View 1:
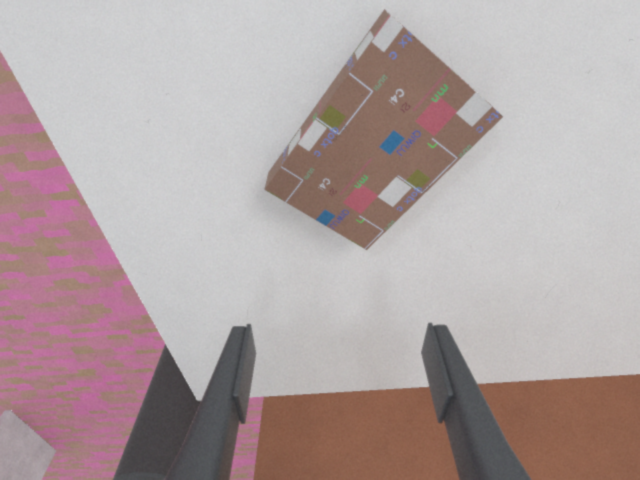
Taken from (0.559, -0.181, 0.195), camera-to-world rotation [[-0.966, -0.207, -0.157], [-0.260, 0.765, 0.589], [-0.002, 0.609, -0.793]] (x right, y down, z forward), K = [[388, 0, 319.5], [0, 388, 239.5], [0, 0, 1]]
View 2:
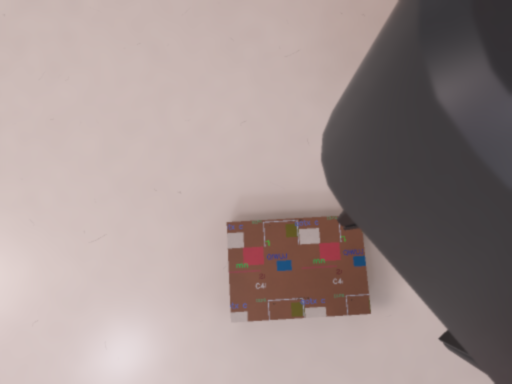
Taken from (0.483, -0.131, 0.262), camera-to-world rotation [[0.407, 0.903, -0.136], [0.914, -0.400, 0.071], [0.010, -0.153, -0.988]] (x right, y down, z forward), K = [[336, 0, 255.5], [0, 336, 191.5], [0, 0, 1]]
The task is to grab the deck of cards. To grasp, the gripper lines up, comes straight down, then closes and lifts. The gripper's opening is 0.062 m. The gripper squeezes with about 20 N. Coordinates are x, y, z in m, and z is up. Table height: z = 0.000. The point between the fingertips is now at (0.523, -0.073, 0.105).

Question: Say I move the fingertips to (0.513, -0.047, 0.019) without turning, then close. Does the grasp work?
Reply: No.

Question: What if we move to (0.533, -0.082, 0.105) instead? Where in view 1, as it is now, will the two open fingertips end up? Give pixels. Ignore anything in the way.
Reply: (229, 317) and (408, 316)

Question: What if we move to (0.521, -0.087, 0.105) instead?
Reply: (264, 313) and (445, 312)
